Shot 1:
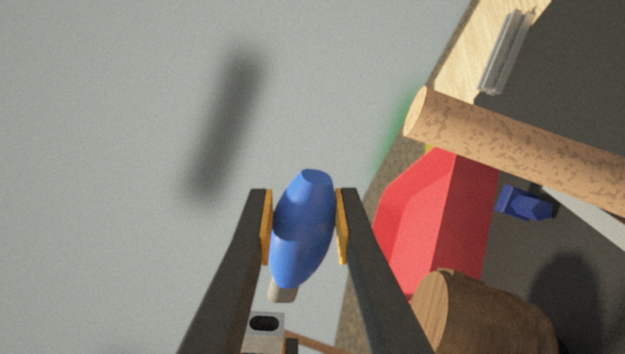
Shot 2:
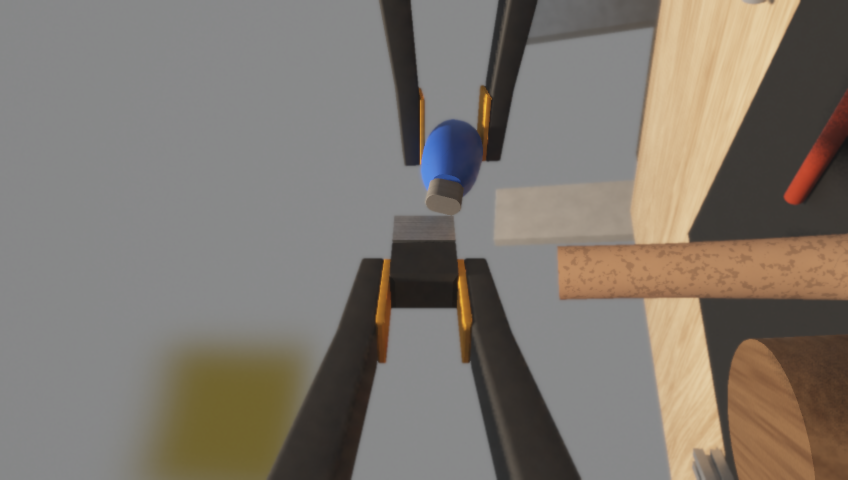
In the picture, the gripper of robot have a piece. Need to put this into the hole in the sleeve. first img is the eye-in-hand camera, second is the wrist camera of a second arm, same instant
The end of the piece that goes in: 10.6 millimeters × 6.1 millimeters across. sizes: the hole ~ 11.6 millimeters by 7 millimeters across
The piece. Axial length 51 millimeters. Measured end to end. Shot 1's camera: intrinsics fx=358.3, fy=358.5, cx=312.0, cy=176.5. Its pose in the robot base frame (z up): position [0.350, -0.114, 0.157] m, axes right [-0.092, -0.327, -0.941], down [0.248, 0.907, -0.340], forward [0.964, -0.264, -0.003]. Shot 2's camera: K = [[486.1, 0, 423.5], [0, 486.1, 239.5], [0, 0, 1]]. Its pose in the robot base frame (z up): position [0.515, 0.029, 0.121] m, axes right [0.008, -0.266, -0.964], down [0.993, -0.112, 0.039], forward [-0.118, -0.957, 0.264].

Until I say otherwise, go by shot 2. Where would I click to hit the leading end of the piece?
(443, 205)
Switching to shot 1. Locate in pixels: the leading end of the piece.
(281, 296)
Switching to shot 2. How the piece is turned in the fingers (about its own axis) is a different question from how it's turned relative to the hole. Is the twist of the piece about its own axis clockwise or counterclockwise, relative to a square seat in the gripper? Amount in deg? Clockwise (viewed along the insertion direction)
counterclockwise, 11°
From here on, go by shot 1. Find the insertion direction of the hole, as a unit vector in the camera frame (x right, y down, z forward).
[-0.12, 0.87, 0.49]
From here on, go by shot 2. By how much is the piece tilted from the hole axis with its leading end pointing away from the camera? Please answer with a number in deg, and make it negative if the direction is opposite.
-1
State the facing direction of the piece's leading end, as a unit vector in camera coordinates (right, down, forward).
[-0.13, 0.59, -0.80]
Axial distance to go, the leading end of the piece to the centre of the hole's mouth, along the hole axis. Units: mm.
14.0 mm
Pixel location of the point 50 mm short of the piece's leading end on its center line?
(456, 133)
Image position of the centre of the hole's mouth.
(423, 232)
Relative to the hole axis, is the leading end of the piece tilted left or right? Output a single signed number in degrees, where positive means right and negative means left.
-8
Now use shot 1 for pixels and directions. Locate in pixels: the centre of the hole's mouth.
(264, 323)
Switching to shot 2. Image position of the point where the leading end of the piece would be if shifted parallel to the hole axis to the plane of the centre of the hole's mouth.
(444, 234)
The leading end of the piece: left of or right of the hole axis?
right
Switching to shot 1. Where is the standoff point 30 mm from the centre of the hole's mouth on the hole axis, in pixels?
(268, 264)
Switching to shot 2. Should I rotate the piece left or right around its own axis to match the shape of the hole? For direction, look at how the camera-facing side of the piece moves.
left
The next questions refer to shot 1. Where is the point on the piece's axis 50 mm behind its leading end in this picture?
(315, 180)
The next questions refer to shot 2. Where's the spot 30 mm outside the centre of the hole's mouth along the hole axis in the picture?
(423, 175)
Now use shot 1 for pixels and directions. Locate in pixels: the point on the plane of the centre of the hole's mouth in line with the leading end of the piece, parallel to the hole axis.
(278, 322)
